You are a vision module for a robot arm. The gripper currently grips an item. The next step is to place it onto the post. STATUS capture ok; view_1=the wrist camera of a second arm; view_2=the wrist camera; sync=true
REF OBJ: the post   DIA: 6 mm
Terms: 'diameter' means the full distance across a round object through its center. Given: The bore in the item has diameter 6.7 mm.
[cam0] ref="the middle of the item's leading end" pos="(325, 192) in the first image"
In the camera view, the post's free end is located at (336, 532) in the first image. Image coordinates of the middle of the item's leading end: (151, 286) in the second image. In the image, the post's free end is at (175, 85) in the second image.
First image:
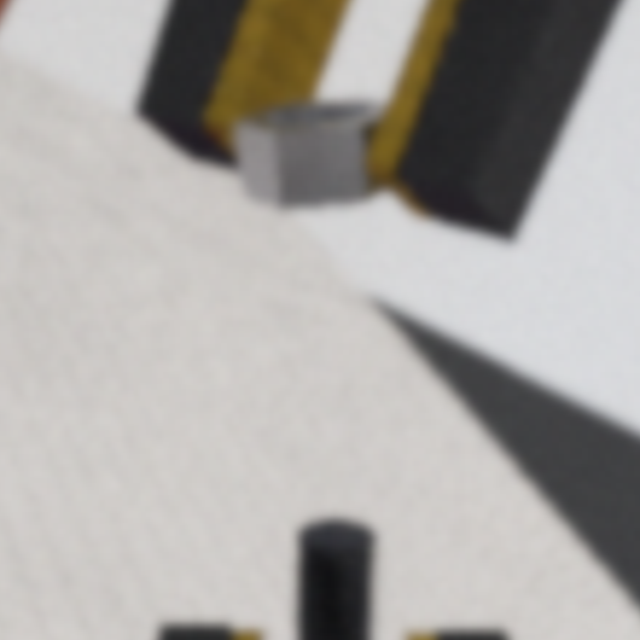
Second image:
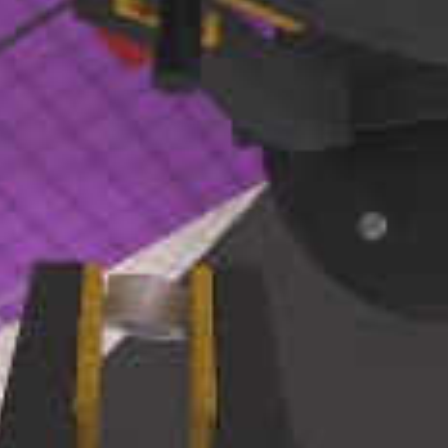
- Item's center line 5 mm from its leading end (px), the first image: (318, 115)
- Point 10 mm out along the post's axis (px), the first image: (339, 398)
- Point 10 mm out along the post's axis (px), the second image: (167, 162)
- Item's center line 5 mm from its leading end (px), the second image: (143, 327)
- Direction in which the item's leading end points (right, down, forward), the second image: [0.20, -0.95, 0.22]
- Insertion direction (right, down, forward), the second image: [0.10, -0.95, 0.28]
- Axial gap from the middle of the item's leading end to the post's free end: 24.7 mm
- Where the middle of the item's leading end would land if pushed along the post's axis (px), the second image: (171, 91)
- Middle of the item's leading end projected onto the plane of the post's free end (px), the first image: (318, 538)
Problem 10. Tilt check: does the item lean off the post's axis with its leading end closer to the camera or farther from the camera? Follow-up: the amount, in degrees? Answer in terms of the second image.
3° closer
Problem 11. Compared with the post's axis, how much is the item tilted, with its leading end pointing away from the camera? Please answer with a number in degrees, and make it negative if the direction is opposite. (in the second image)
-3
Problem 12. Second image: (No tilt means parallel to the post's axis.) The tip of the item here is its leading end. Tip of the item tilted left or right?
Right
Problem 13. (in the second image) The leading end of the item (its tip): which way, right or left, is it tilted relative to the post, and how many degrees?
Right, 5°
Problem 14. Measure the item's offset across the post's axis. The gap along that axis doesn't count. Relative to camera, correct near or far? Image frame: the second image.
Near
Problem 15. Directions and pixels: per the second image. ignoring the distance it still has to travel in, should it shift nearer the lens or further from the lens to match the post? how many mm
nearer the lens, 1.8 mm
